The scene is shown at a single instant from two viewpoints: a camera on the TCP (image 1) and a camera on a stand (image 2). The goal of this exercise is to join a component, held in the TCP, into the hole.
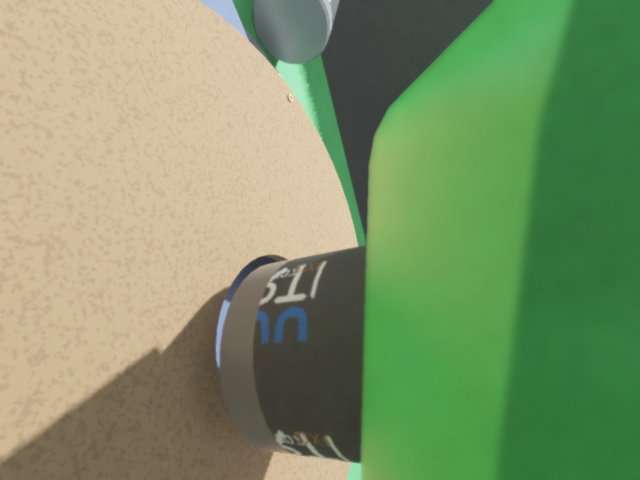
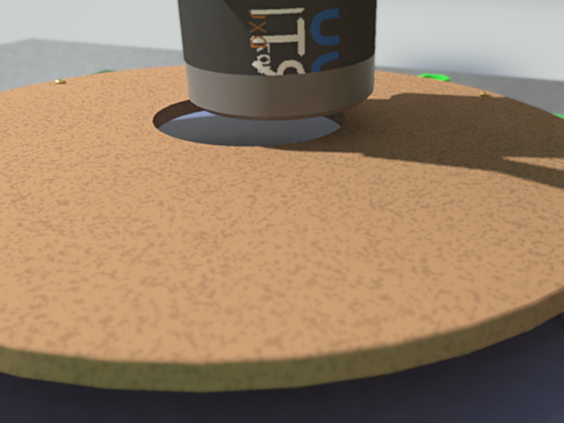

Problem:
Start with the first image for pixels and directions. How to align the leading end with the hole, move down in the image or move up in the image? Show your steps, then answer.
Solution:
Leading end at [279, 349], hole at [278, 335]
Gap along the axis ≈ 10.0 mm
Pushed straight in, it lands at [258, 348]
Its miss has a component of 13.1 px down in the image
Scale that way ≈ 2.56 px/mm
Offset = 13.1 / 2.56 = 5.1 mm
Final answer: Up
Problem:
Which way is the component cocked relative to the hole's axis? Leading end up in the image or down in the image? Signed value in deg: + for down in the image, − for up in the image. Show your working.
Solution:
Leading end at [279, 349]
30 mm back along its center line: [352, 345]
If it were straight, that would be at [353, 350]
The difference has a component of 4.6 px up in the image
At about 3.16 px/mm, that's 4.6 / 3.16 = 1.5 mm
Its back end leans asin(1.5 / 30) = 3° that way, so its leading end points down in the image
Final answer: 3
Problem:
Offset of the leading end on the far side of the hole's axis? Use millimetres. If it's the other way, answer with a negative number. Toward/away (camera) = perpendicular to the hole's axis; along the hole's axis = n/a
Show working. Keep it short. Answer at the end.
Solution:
The first image: leading end at [279, 349], hole at [278, 335]
The second image: leading end at [280, 93], hole at [249, 115]
Let g be the gap along the axis, d the offset away from the first image's camera, and s the offset downward in the first image
s ≈ 5.1 mm
In the first image it looks 0.5 mm out along the axis: 0.81 g + 0.59 d - 0.01 s = 0.5
In the second image it looks 11.1 mm across the axis (right is positive): -0.54 d + 0.84 s = 11.1
Solving: g = 9.9 mm, d = -12.6 mm
Final answer: -12.6
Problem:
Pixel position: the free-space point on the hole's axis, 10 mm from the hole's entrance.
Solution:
[298, 335]
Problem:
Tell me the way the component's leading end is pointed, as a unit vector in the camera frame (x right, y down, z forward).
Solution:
[-0.87, 0.19, 0.45]
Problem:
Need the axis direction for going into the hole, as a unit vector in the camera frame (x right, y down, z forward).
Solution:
[-0.87, 0.14, 0.47]
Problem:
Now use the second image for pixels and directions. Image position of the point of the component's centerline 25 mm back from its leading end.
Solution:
[278, 19]
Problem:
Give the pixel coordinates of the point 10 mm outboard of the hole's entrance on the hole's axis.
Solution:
[249, 88]
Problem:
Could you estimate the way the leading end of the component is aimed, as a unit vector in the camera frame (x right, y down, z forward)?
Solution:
[0.04, 0.89, 0.45]
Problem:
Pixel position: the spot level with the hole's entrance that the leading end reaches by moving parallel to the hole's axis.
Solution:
[280, 121]
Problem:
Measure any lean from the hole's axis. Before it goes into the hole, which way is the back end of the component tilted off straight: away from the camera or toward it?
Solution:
The back end is tilted 2° toward the camera.
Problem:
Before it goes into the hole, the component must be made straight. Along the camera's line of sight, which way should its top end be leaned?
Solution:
Away from the camera
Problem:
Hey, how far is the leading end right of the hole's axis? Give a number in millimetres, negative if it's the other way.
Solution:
11.3
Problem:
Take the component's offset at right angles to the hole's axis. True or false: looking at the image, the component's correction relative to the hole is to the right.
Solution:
False
